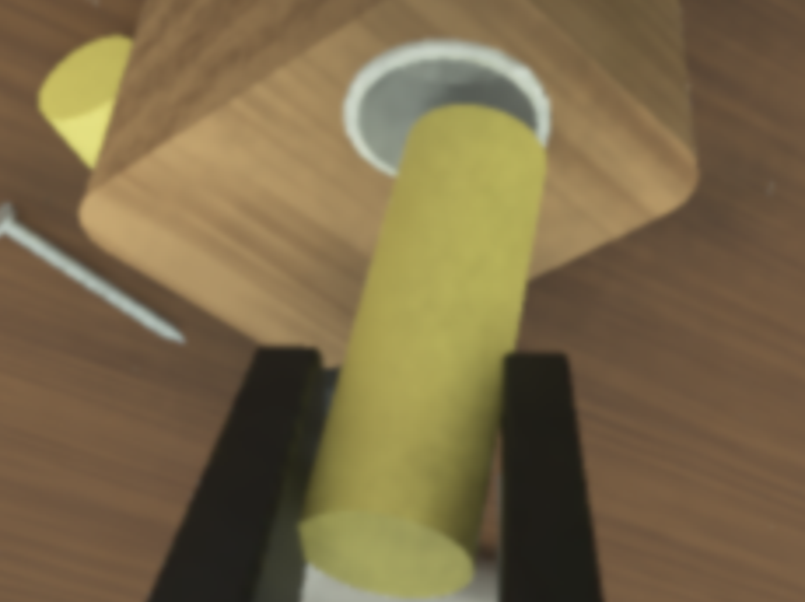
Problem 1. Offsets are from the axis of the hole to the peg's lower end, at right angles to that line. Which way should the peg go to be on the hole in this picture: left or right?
left
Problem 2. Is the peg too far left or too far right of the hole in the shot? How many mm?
Right, 3 mm
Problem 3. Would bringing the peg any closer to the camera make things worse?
No
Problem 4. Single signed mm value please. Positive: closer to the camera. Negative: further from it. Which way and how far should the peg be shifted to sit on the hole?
3
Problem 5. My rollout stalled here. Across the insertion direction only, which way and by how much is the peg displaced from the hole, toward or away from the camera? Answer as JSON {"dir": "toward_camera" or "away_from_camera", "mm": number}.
{"dir": "away_from_camera", "mm": 3}
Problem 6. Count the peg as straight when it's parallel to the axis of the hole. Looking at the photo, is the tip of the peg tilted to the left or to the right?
To the right.
